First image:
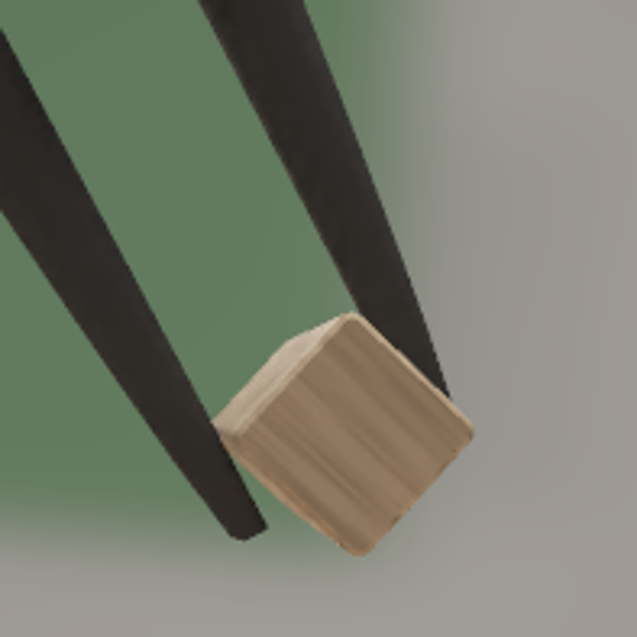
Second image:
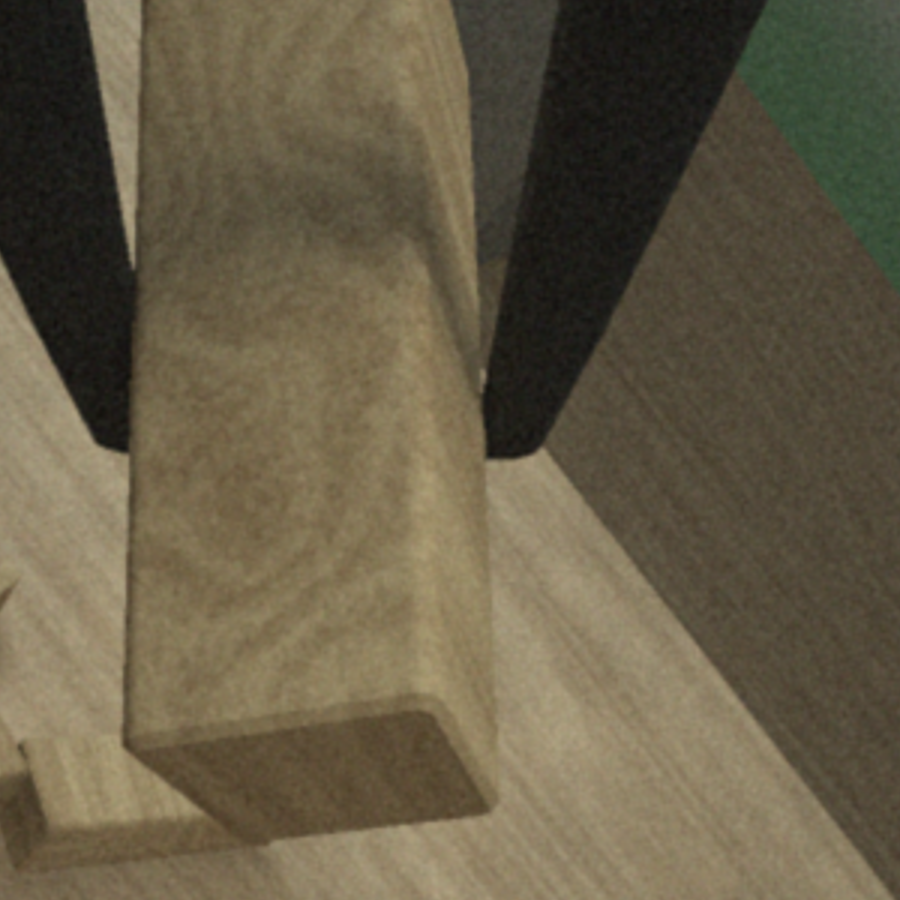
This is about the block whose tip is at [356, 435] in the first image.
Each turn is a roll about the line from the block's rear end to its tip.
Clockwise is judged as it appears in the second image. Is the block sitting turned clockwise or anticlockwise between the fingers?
anticlockwise
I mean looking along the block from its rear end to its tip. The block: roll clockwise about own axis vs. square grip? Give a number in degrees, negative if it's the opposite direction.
19
